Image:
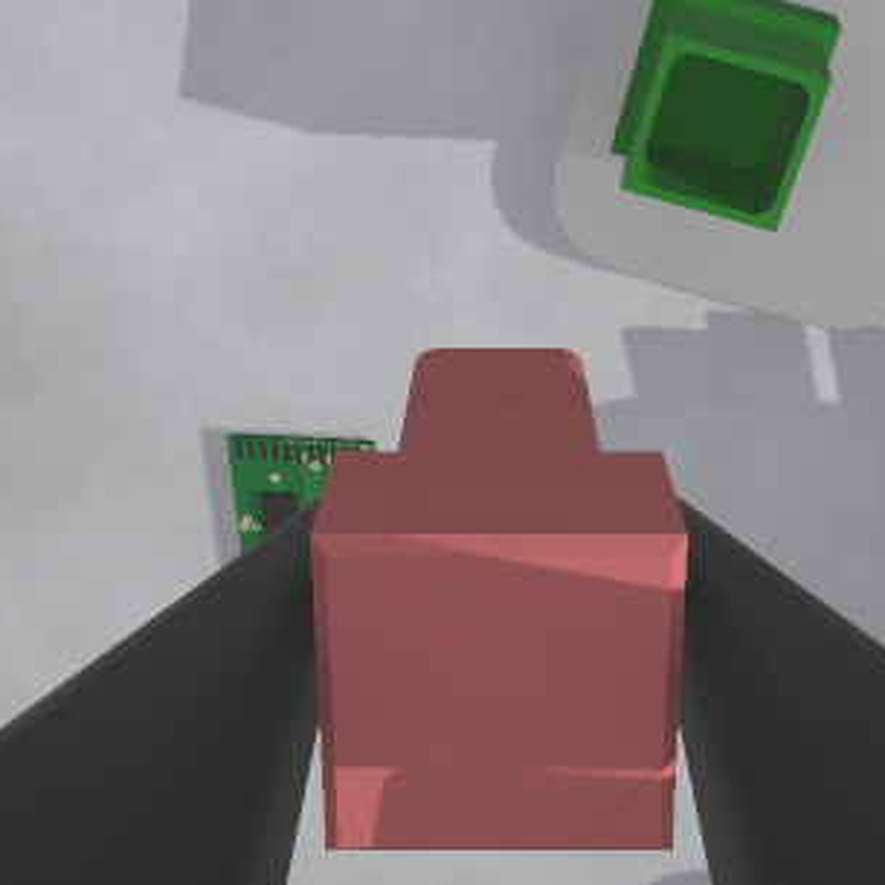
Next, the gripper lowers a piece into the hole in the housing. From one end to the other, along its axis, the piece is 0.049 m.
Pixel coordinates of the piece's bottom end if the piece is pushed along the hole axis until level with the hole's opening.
(546, 265)
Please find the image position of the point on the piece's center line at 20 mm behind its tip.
(499, 515)
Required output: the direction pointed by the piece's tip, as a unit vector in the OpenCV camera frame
[0.00, -0.32, 0.95]
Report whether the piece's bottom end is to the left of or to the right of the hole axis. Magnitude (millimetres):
18.6 mm left
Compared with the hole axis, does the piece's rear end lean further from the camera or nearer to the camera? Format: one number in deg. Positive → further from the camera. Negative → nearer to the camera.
-9.2
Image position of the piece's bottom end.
(499, 429)
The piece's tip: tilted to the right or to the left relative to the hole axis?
Left
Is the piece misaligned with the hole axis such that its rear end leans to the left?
No
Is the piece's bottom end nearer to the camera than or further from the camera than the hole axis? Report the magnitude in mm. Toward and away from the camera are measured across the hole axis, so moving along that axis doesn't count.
19.5 mm further
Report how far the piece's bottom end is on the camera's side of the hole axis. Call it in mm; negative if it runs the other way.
-19.5
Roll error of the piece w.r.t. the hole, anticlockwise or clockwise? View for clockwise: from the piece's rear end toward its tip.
Anticlockwise
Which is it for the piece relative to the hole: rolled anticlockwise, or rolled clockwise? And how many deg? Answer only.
14.2 degrees anticlockwise
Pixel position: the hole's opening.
(723, 135)
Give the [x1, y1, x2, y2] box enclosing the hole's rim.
[634, 48, 816, 219]
